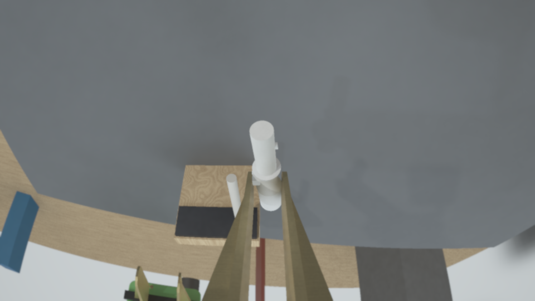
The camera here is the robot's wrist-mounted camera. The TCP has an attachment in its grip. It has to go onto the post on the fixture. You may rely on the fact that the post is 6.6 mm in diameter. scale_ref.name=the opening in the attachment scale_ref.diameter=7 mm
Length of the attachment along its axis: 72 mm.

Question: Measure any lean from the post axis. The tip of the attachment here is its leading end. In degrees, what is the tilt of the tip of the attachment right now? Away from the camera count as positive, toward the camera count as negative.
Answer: +6°

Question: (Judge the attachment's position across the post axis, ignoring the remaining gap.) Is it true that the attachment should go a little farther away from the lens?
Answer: Yes

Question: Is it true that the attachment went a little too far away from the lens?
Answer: No

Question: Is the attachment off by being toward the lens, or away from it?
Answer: Toward the lens, 20 mm.

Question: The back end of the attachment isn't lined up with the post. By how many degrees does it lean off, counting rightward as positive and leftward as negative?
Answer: -4°

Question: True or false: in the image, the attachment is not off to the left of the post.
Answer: True
